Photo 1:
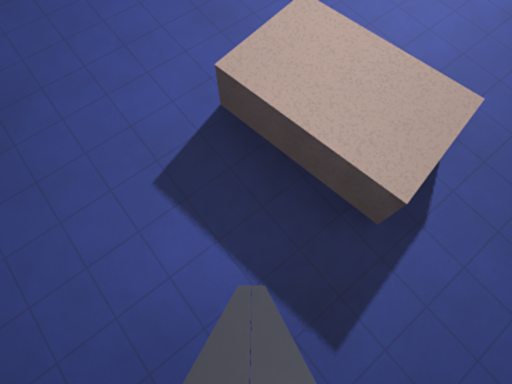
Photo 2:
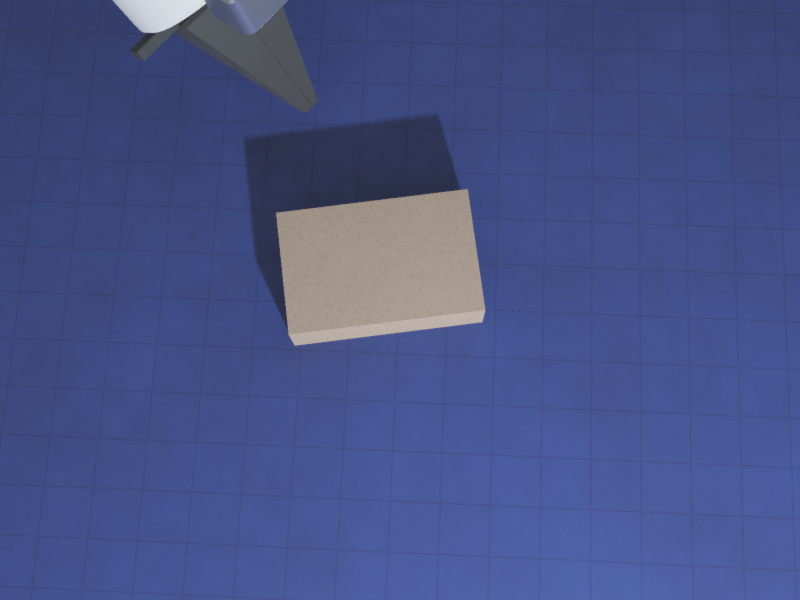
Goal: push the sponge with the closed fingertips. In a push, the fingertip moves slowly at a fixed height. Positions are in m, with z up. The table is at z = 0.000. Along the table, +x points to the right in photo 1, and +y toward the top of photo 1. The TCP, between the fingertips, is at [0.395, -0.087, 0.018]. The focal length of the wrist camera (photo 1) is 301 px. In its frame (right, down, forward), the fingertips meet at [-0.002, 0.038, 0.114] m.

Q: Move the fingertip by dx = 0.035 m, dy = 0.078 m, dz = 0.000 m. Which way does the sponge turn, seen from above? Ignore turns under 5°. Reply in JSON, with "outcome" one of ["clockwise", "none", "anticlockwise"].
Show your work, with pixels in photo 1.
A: The push goes from [251, 292] to [326, 120].
In photo 1, it goes mostly up.
The center of mass is at [338, 101]. Projected to the push's height, it's at [340, 96].
The push's line passes through the center of mass.
Pushing up, through the center of mass, slides it with almost no turn.
Answer: {"outcome": "none"}
